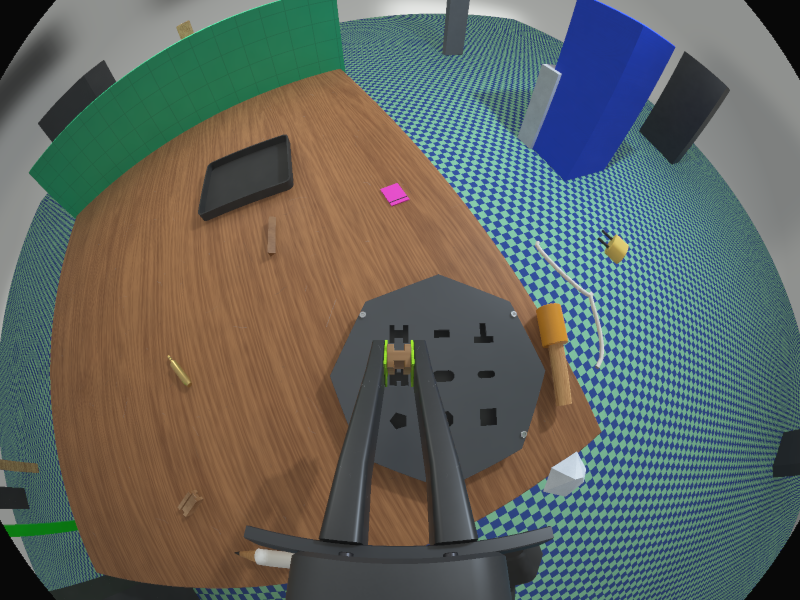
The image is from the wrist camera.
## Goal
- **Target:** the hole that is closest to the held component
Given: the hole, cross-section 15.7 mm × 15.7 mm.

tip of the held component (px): [399, 364]
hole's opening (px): [398, 376]
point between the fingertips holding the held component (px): [399, 352]
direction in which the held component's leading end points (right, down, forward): [0.00, 0.38, 0.93]

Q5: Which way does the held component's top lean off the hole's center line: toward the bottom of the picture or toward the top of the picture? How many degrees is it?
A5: 0°

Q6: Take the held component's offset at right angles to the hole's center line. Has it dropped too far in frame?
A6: No

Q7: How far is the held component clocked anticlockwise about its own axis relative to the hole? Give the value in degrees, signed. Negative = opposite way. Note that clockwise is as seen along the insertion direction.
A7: 0
